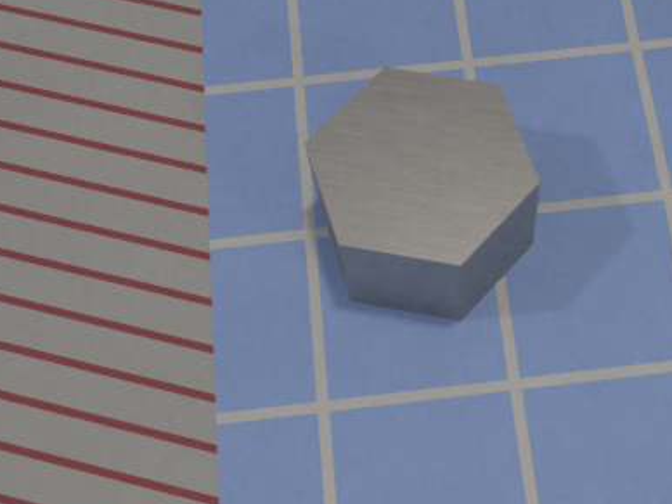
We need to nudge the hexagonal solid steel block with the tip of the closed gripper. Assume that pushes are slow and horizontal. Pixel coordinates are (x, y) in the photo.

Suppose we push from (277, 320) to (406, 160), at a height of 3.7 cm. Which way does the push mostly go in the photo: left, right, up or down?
up

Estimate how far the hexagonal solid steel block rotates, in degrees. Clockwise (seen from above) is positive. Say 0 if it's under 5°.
13
